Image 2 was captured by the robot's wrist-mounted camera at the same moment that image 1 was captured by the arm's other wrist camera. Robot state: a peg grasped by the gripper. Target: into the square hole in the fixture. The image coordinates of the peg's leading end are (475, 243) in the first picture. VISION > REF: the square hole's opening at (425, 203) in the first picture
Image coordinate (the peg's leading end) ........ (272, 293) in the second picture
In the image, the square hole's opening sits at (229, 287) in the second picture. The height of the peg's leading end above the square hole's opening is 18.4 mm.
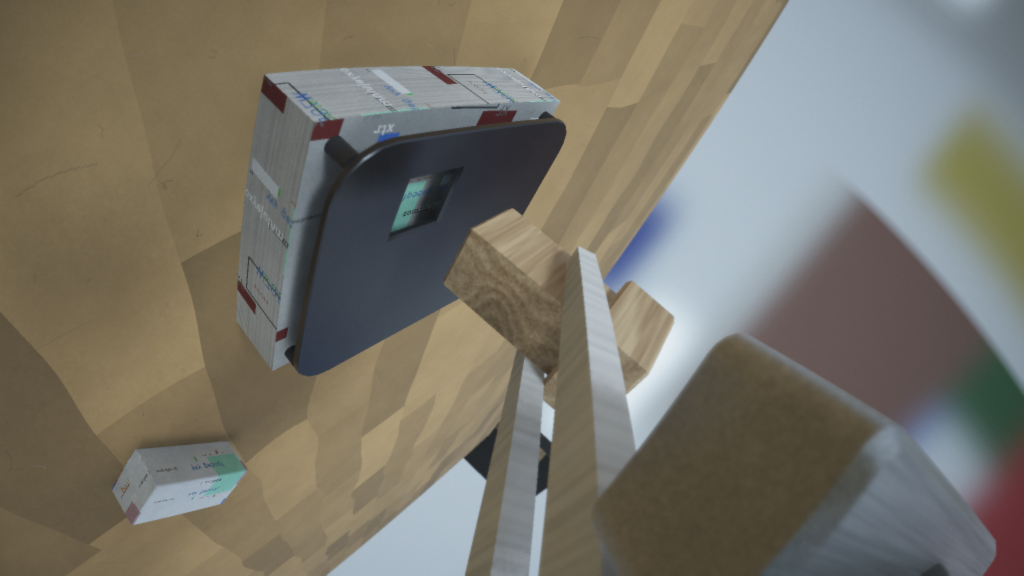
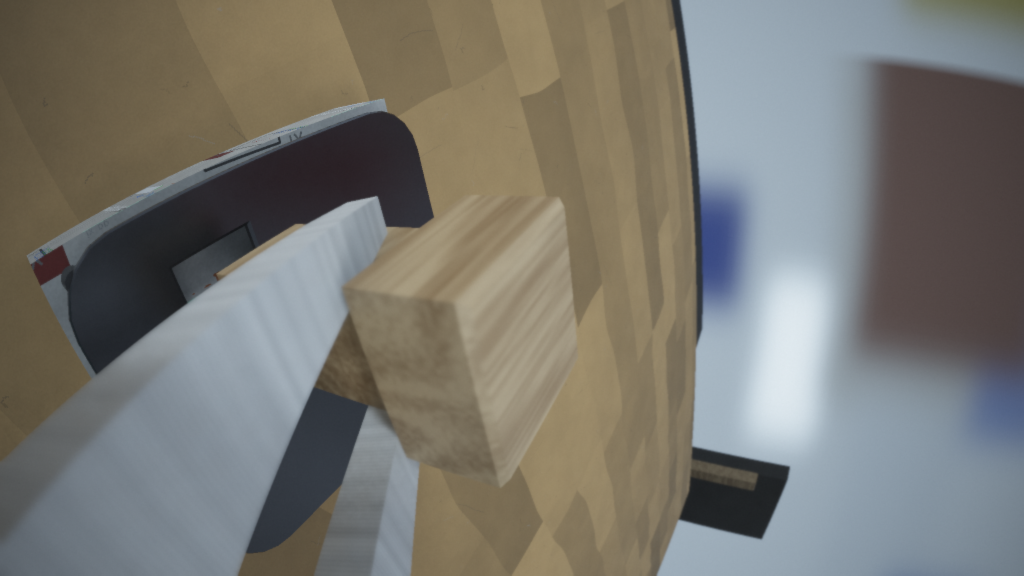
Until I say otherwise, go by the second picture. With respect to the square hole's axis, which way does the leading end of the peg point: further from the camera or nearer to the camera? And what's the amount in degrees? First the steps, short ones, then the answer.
Leading end at (272, 293)
50 mm back along its center line: (528, 338)
If it were straight, that would be at (508, 352)
The difference has a component of 17.8 px further from the camera
At about 4.15 px/mm, that's 17.8 / 4.15 = 4.3 mm
Its back end leans asin(4.3 / 50) = 5° that way, so its leading end points nearer to the camera
Final answer: nearer, 5 deg
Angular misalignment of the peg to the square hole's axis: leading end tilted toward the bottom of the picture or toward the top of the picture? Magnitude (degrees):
down, 3 deg
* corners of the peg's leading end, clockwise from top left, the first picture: (470, 228), (506, 209), (480, 255), (444, 277)
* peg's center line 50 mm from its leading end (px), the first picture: (628, 372)
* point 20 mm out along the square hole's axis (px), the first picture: (477, 250)
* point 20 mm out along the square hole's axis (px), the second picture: (276, 301)
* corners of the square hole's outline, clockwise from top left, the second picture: (172, 268), (248, 224), (279, 303), (212, 350)
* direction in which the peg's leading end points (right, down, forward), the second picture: [-0.89, -0.10, 0.43]
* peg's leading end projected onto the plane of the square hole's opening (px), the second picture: (229, 282)
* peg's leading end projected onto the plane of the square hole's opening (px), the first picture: (428, 200)
